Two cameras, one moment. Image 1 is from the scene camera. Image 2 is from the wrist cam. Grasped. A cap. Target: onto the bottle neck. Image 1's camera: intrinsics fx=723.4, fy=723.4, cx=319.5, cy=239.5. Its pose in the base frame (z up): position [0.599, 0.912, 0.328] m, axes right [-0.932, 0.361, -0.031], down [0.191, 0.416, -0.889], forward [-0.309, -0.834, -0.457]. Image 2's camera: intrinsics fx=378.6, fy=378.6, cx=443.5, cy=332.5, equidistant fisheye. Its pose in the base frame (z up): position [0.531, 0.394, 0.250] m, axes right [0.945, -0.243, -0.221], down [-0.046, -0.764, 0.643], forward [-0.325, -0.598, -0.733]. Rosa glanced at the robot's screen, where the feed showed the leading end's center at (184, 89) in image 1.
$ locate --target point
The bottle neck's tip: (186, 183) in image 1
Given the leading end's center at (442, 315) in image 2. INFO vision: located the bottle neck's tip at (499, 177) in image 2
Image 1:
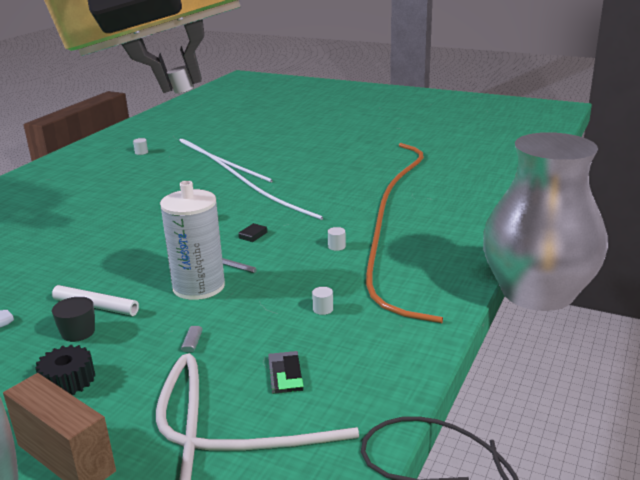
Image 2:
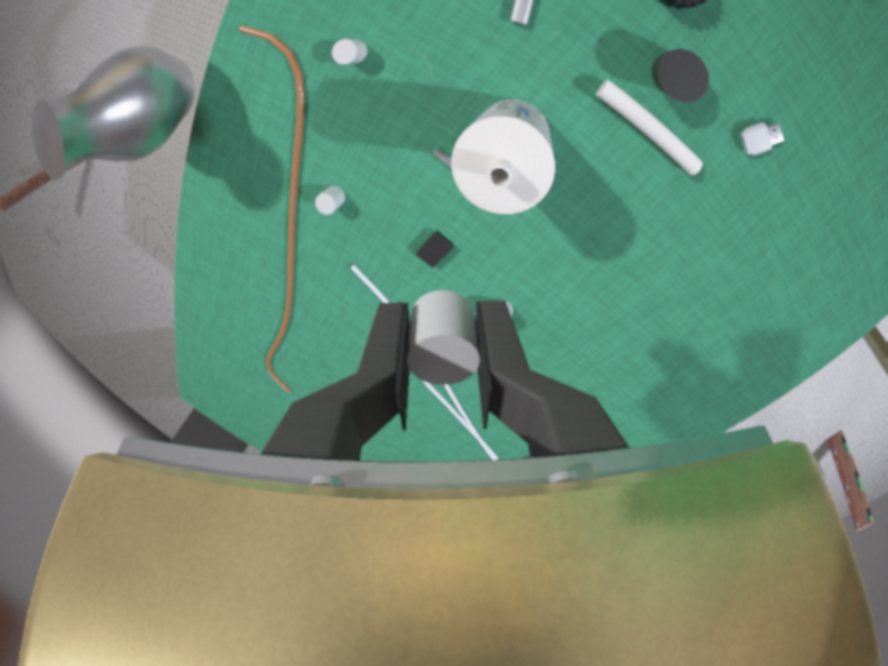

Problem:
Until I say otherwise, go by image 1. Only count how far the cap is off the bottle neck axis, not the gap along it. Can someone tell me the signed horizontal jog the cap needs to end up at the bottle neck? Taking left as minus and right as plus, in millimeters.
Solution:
-7.8 mm
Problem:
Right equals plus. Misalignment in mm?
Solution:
7.8 mm
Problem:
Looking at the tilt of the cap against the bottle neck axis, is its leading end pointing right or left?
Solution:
right
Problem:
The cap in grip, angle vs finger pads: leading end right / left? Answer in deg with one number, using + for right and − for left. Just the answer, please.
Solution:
0
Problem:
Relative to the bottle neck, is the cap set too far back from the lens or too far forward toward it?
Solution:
Too far back from the lens, 15.0 mm.
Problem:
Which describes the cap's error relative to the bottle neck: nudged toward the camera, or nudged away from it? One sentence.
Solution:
It's nudged away from the camera.
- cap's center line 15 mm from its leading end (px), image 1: (177, 71)
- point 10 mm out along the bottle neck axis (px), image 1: (184, 171)
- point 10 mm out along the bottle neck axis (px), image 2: (496, 184)
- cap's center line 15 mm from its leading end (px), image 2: (443, 356)
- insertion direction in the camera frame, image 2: [0.22, -0.64, 0.73]
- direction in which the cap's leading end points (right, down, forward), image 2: [-0.01, -0.66, 0.75]
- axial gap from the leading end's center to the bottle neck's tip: 74.2 mm
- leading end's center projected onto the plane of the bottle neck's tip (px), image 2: (481, 209)
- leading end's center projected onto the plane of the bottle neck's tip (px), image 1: (194, 175)
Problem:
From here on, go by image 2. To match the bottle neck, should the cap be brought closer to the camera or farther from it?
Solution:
Closer
